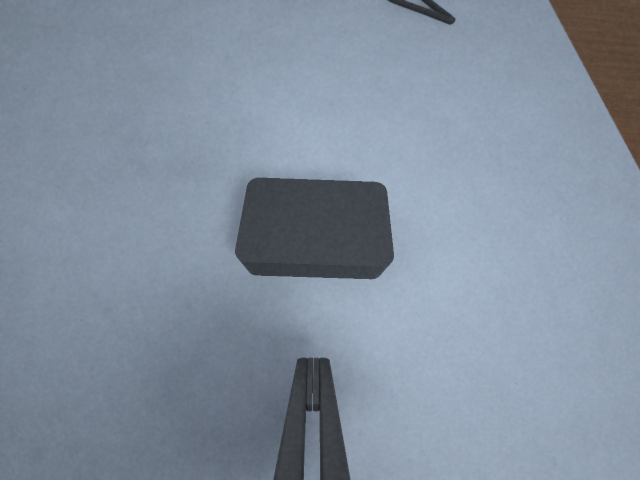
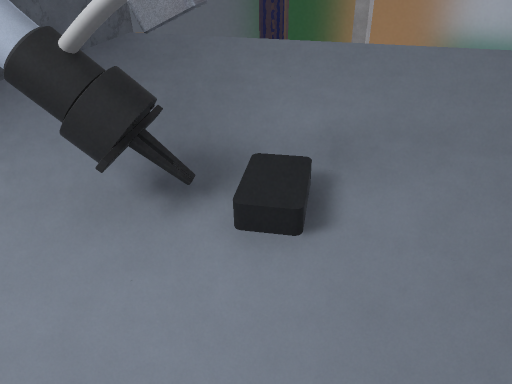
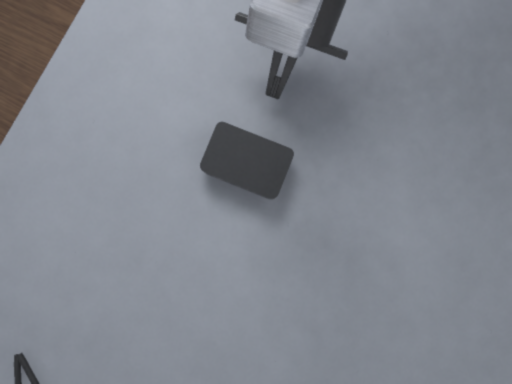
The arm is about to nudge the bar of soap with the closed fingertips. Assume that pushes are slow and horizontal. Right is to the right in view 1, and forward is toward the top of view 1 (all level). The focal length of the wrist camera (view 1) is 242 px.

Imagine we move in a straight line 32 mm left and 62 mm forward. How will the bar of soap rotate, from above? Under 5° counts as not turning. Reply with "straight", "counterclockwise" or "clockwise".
clockwise
